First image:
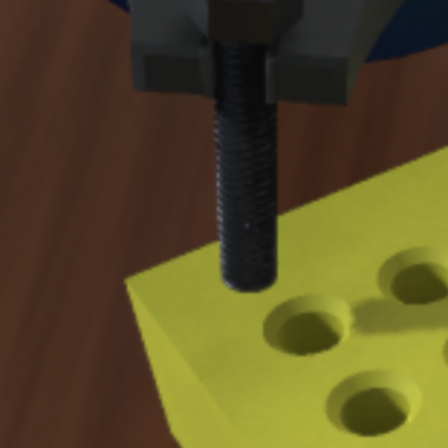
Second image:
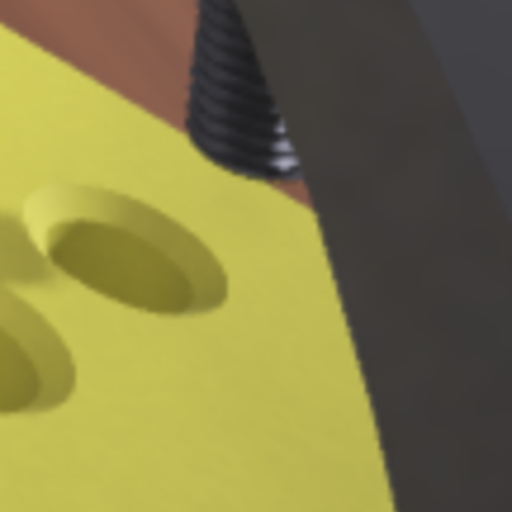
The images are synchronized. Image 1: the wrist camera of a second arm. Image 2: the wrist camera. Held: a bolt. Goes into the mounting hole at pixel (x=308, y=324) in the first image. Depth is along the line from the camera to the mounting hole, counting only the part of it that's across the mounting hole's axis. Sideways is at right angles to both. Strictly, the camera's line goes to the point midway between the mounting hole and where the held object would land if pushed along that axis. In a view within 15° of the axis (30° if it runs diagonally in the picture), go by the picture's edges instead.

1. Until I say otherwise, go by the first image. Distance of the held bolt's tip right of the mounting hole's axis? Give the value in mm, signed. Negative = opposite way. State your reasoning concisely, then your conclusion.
Bottom at (249, 276), mounting hole at (308, 324)
Gap along the axis ≈ 6.9 mm
Pushed straight in, it lands at (261, 326)
Its miss has a component of 46.4 px left
Scale that way ≈ 9.62 px/mm
Offset = 46.4 / 9.62 = 4.8 mm
Answer: -4.8

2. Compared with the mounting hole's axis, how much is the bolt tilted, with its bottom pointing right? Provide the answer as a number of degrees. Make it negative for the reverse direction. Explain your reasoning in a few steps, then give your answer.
Bottom at (249, 276)
30 mm back along its center line: (244, 28)
If it were straight, that would be at (189, 29)
The difference has a component of 53.8 px right
At about 11.03 px/mm, that's 53.8 / 11.03 = 4.9 mm
Its tail end leans asin(4.9 / 30) = 9° that way, so its bottom points left
Answer: -9

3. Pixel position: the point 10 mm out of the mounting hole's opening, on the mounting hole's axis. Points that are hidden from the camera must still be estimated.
(292, 251)

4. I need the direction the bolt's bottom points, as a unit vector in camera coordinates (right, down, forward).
[-0.12, 0.71, 0.69]

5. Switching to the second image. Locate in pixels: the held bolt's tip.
(250, 147)

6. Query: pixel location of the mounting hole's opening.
(122, 246)

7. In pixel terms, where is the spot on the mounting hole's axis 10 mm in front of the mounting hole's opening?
(168, 89)

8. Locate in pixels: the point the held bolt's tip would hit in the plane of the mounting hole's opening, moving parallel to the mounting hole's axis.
(216, 255)
